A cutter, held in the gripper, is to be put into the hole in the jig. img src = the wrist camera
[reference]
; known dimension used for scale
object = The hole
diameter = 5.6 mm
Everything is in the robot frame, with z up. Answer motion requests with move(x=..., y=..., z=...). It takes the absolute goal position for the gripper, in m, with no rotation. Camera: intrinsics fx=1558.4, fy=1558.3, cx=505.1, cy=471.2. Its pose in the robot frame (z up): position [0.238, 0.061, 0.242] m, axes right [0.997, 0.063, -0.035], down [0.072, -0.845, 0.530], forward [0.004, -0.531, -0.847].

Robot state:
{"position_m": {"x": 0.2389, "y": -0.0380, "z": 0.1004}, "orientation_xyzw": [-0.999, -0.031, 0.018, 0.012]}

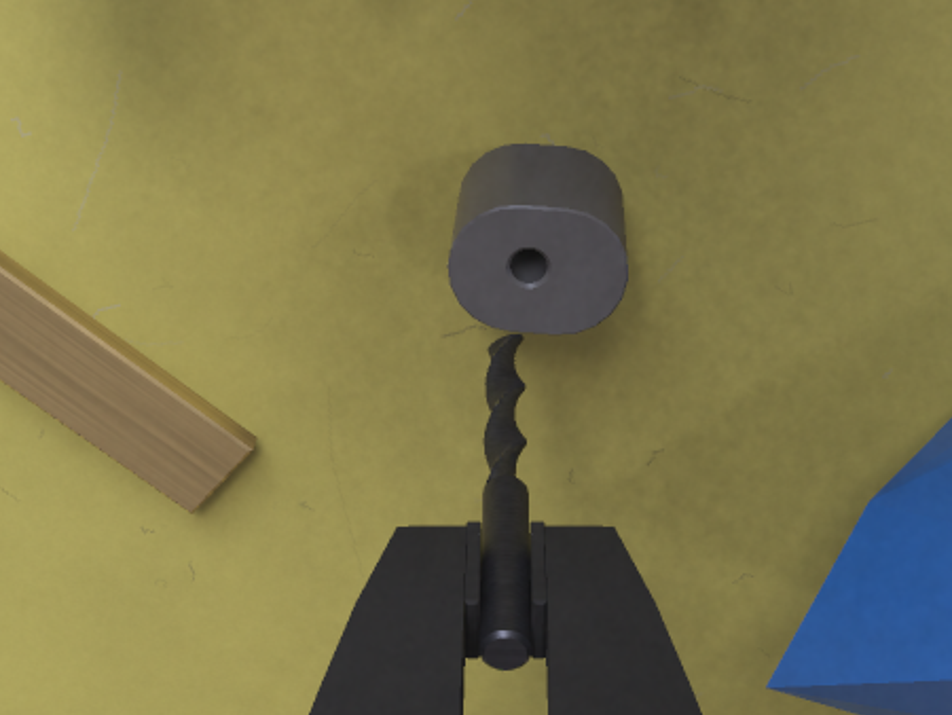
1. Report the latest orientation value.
[-0.999, -0.031, 0.018, 0.012]
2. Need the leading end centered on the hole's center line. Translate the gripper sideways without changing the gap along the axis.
move(x=0.2415, y=-0.0382, z=0.1004)
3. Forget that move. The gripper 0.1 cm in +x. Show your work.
Now at {"x": 0.2389, "y": -0.0380, "z": 0.1004}
Move by {"x": 0.0010, "y": 0.0000, "z": 0.0000}
x: 0.2389 + 0.0010 = 0.2399
y: -0.0380 + 0.0000 = -0.0380
z: 0.1004 + 0.0000 = 0.1004
=> move(x=0.2399, y=-0.0380, z=0.1004)
